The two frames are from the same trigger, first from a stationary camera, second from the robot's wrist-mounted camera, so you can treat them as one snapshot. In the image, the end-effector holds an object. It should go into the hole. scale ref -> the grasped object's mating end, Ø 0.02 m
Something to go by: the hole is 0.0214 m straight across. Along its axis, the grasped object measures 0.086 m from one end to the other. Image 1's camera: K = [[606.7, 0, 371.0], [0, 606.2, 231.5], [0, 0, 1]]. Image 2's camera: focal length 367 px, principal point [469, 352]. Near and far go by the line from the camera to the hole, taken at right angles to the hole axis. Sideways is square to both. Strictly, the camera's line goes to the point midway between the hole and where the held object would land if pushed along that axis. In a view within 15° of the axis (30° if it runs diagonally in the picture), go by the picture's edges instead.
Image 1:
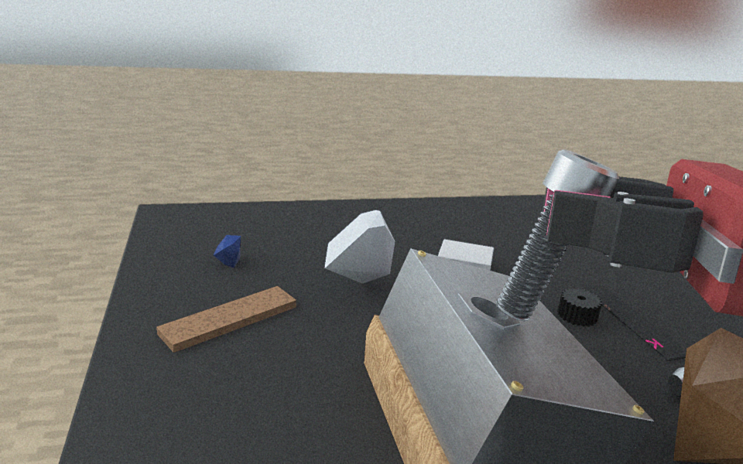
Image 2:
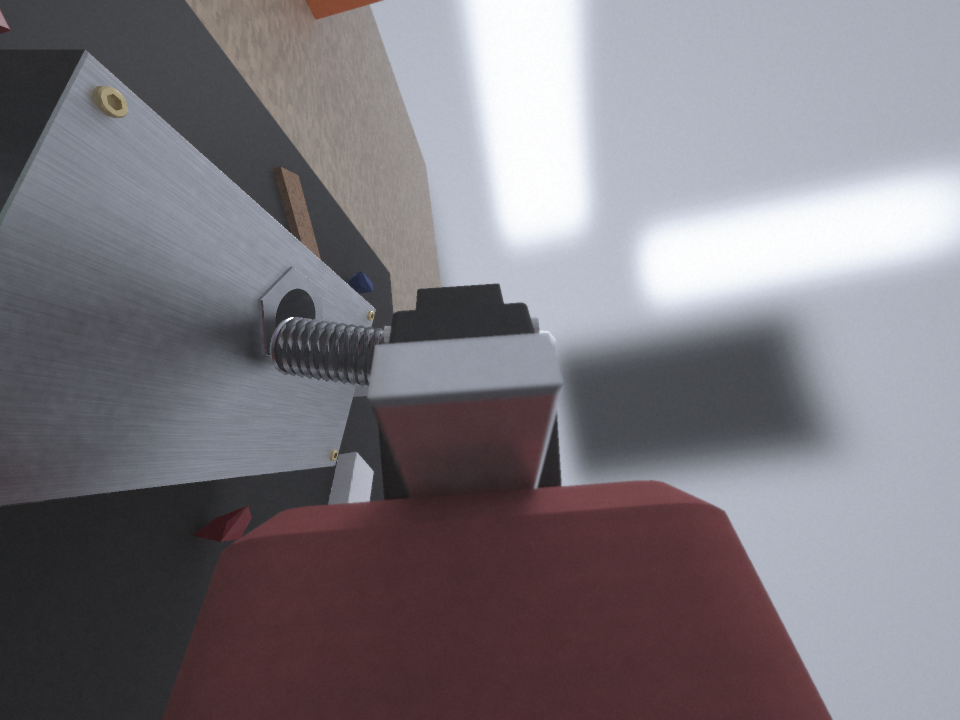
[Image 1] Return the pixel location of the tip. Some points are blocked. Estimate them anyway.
[512, 311]
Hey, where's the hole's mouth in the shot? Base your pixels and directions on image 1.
[489, 308]
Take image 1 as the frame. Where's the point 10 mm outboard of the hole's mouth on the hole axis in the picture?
[497, 292]
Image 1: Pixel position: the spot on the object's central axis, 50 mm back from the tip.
[556, 227]
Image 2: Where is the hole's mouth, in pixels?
[297, 318]
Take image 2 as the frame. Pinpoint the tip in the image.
[289, 345]
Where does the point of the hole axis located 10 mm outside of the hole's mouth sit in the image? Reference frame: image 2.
[322, 322]
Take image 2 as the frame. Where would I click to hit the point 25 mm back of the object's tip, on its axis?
[357, 355]
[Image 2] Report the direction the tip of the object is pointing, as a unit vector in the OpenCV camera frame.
[-0.97, -0.14, 0.17]
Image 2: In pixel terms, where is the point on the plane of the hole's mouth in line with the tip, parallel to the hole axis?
[280, 344]
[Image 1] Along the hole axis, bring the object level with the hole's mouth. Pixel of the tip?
[509, 316]
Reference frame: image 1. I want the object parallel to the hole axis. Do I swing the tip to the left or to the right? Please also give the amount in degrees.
Left, 1 degree
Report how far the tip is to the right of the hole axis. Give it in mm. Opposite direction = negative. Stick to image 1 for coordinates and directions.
+11.0
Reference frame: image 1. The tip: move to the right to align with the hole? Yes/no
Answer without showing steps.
No
